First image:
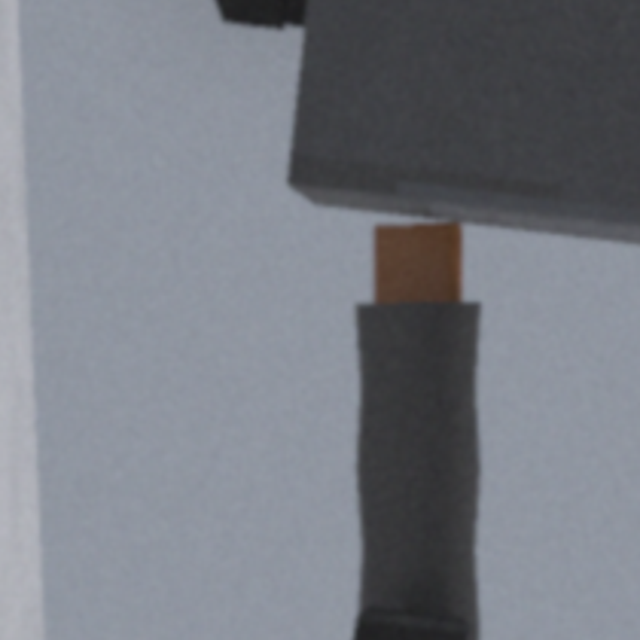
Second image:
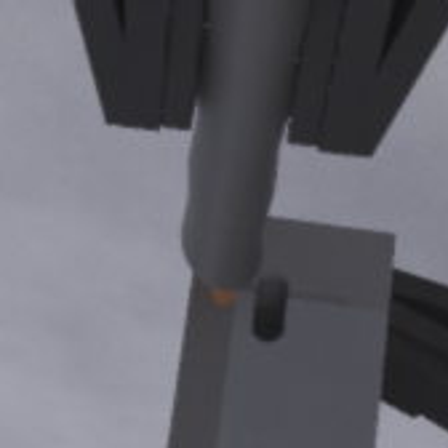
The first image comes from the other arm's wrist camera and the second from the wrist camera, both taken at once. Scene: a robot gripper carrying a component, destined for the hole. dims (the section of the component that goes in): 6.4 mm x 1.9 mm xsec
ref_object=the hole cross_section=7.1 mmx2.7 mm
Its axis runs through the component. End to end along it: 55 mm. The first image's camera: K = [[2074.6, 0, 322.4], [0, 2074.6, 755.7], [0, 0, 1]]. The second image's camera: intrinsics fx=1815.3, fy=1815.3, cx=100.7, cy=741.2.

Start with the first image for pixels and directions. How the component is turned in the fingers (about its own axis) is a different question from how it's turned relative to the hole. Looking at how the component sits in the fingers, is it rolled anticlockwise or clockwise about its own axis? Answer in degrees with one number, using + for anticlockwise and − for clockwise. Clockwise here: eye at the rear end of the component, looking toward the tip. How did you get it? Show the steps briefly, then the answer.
Across its tip, its midline runs from x=374, y=225 to x=460, y=222
Square in the fingers, that would run from x=370, y=224 to x=464, y=222
So it's rolled about 22° anticlockwise
Answer: +22
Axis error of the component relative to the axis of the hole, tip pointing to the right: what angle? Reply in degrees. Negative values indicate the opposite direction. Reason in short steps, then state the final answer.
Tip at x=417, y=223
20 mm back along its center line: x=418, y=525
If it were straight, that would be at x=379, y=523
The difference has a component of 39.0 px to the right
At about 14.64 px/mm, that's 39.0 / 14.64 = 2.7 mm
Its rear end leans asin(2.7 / 20) = 8° that way, so its tip points to the left
Answer: -8
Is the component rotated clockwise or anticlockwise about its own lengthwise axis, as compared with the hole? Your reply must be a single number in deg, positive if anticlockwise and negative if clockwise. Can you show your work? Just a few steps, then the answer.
Across its tip, its midline runs from x=374, y=225 to x=460, y=222
Matched to the hole, that would run from x=370, y=224 to x=464, y=222
So it's rolled about 22° anticlockwise
Answer: +22
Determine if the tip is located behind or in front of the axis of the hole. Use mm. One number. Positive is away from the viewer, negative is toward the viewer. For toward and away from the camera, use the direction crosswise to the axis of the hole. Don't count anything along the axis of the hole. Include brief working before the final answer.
The first image: tip at x=417, y=223, hole at x=449, y=216
The second image: tip at x=216, y=273, hole at x=270, y=306
Let g be the gap along the axis, d the offset away from the first image's camera, and s the offset to the right in the first image
s ≈ -2.0 mm
In the first image it looks 0.7 mm out along the axis: 1.0 g + 0.05 d = 0.7
In the second image it looks -5.1 mm across the axis (right is positive): -1.0 d + 0.03 s = -5.1
Solving: g = 0.4 mm, d = 5.0 mm
Answer: +5.0
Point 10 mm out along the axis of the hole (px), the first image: x=428, y=373
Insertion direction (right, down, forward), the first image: [0.12, -0.97, -0.20]
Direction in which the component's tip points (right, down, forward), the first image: [-0.01, -0.98, -0.21]
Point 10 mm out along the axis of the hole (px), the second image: x=286, y=233
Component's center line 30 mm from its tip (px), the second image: x=248, y=62
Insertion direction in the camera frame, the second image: [-0.04, 0.36, 0.93]
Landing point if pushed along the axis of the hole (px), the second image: x=216, y=276
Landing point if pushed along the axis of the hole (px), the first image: x=418, y=216
